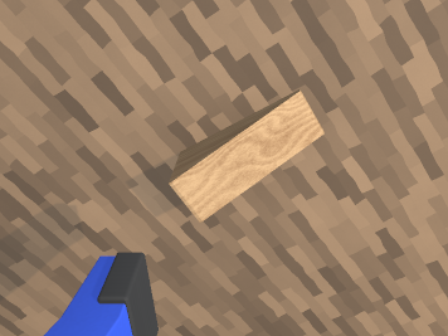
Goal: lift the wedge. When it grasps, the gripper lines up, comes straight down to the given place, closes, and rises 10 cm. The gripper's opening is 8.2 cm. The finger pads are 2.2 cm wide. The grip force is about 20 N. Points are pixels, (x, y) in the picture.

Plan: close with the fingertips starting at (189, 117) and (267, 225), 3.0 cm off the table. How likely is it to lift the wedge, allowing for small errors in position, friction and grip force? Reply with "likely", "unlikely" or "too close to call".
too close to call
